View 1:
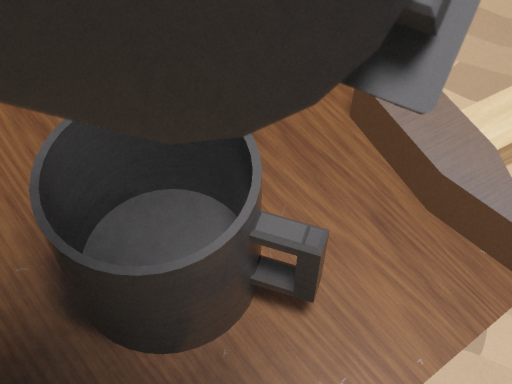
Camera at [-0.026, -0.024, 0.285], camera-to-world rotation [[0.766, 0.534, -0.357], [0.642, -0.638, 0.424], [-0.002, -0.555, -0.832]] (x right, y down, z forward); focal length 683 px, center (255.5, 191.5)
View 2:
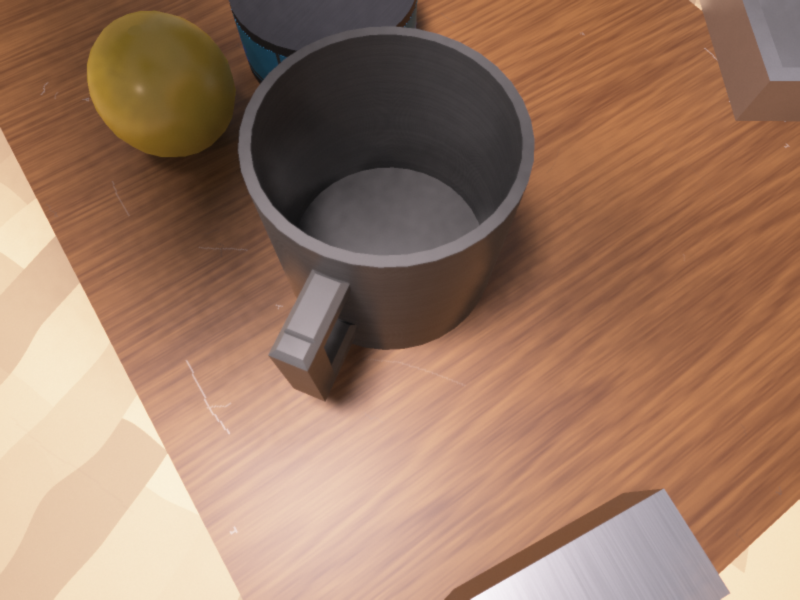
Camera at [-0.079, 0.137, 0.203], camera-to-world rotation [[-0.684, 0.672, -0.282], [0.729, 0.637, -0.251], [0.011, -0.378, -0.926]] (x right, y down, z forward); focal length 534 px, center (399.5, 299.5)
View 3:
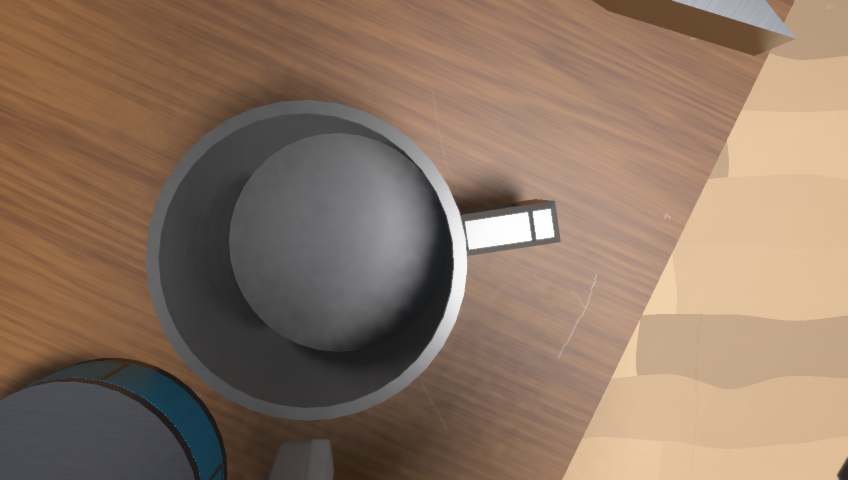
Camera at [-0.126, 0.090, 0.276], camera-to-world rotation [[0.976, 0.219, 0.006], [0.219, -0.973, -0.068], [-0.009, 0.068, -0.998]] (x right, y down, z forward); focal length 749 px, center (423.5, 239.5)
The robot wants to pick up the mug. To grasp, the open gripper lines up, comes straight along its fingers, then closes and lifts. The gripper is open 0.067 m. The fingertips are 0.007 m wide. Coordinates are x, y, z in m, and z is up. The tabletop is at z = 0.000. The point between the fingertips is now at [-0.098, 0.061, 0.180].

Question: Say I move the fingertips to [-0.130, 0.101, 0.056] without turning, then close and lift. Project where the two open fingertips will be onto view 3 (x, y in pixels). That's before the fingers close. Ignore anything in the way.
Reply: [310, 149] and [539, 151]

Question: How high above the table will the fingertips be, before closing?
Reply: 0.056 m

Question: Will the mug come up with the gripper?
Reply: Yes
